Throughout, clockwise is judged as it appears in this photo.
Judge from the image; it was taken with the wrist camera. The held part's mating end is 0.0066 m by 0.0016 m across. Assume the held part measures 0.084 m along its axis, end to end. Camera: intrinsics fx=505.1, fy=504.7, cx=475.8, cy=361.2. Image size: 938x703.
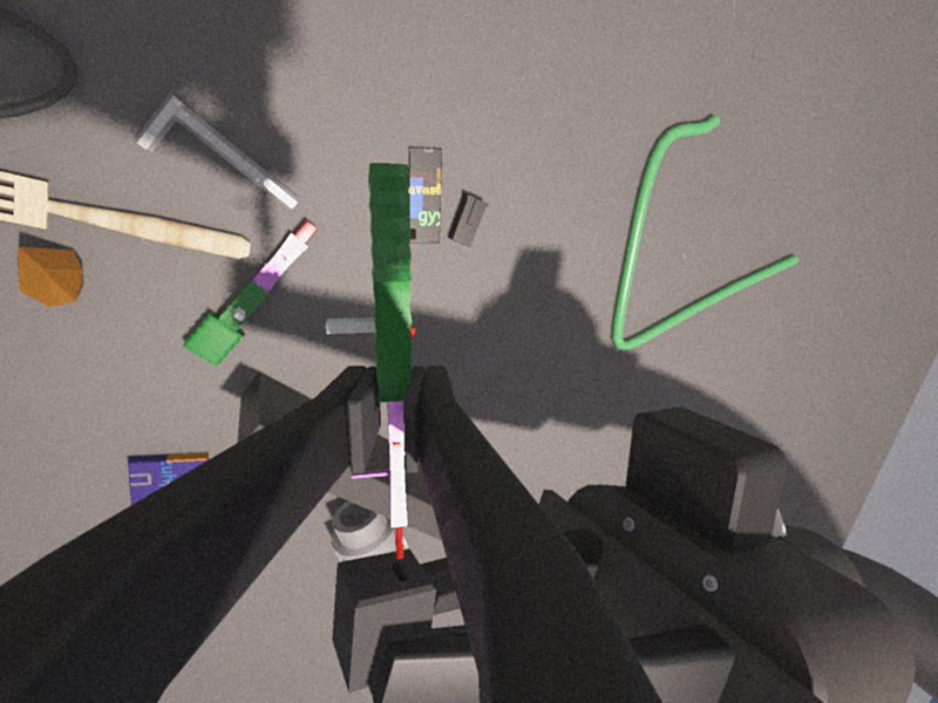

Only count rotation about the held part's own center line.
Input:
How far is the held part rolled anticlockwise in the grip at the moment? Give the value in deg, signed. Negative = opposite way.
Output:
10
